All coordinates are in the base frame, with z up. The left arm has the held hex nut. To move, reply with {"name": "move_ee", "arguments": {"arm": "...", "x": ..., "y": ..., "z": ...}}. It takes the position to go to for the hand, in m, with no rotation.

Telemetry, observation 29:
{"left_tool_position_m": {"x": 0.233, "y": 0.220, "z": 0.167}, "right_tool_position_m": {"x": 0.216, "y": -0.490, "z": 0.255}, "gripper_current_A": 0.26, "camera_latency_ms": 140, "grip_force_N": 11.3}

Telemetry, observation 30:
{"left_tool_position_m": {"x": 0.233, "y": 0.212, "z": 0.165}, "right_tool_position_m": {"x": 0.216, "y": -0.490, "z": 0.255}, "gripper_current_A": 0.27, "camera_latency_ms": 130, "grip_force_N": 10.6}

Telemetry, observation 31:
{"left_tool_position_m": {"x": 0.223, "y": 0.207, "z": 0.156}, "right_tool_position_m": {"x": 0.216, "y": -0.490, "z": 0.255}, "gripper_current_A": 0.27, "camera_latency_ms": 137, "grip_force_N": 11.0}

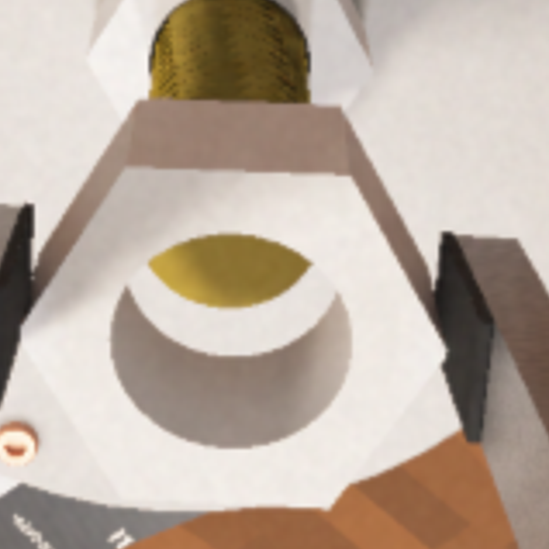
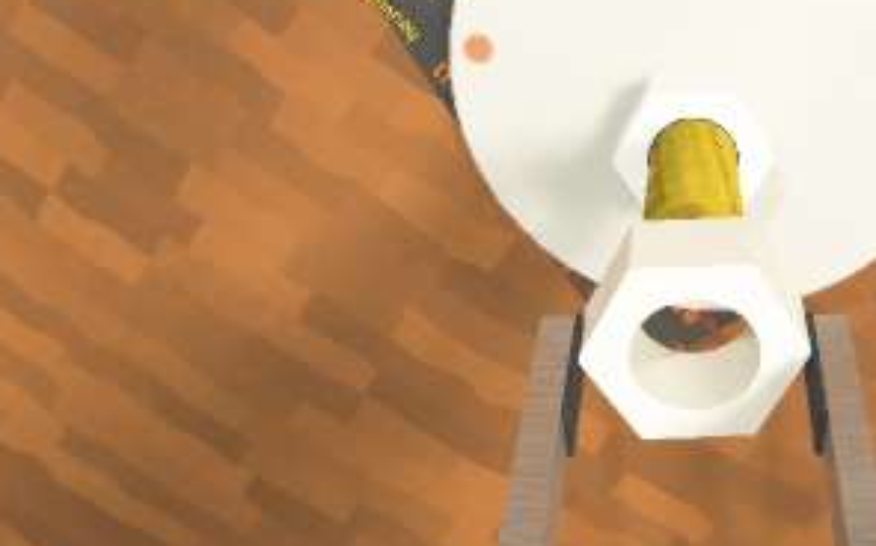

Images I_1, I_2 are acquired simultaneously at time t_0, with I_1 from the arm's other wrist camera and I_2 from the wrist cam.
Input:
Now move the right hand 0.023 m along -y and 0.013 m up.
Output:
{"name": "move_ee", "arguments": {"arm": "right", "x": 0.216, "y": -0.513, "z": 0.268}}
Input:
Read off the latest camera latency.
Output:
137 ms
